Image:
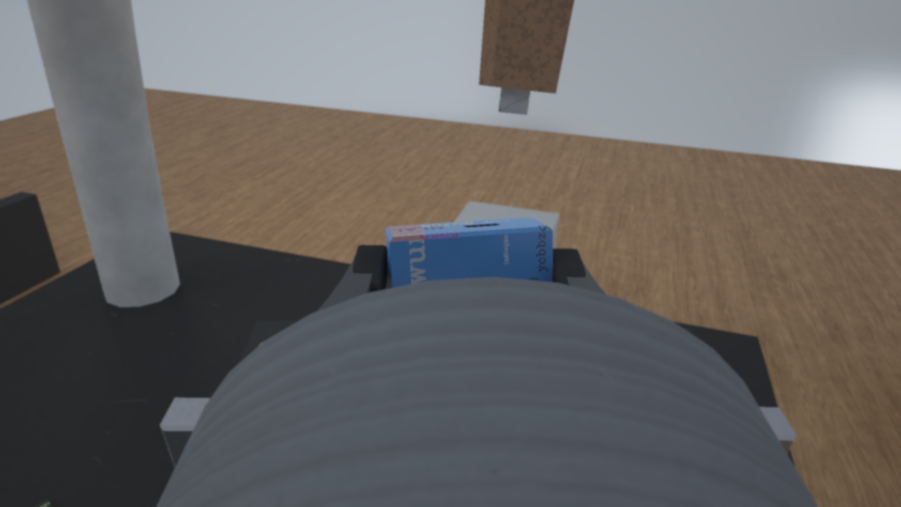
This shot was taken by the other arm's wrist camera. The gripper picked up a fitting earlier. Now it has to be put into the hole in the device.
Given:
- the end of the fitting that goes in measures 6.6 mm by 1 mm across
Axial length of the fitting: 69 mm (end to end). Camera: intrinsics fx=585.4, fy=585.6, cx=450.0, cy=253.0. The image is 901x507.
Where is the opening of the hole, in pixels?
(481, 225)
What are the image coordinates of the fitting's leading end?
(512, 113)
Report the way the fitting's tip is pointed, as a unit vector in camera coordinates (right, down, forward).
[-0.11, 0.95, 0.28]
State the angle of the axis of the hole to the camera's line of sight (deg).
79
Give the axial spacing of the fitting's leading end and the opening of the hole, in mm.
24
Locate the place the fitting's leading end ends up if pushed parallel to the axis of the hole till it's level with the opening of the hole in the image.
(513, 218)
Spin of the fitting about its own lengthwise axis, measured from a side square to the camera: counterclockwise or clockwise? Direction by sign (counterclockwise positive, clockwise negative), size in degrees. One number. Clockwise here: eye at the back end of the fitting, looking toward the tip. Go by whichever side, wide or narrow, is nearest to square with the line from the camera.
16
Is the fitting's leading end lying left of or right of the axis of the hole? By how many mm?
7 mm right
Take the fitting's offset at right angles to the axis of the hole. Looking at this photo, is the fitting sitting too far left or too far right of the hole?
It's sitting too far right.
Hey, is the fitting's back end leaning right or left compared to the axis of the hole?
Right
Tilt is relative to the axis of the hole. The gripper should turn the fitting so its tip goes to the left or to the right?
So the tip goes to the right.
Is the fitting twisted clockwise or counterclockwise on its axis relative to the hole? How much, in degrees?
1 deg counterclockwise
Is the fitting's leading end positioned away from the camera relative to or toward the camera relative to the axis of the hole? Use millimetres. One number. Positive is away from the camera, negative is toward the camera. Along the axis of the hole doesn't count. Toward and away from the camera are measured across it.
8
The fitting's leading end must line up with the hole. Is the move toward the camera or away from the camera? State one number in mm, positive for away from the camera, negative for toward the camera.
-8
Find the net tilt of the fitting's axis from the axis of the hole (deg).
9
